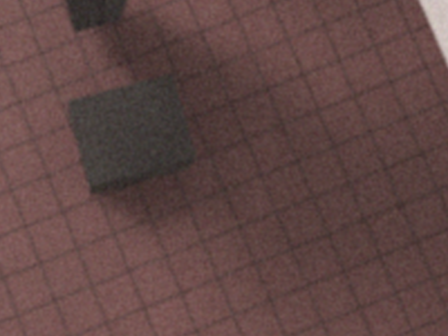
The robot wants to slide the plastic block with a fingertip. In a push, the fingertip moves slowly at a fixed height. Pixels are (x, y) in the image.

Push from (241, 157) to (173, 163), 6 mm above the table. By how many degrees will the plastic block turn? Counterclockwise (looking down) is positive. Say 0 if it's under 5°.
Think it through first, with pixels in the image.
In the image, it goes mostly left.
The center of mass is at (130, 136).
The push's line passes below the center of mass.
Pushing left, below the center of mass, turns it clockwise.
Answer: -11
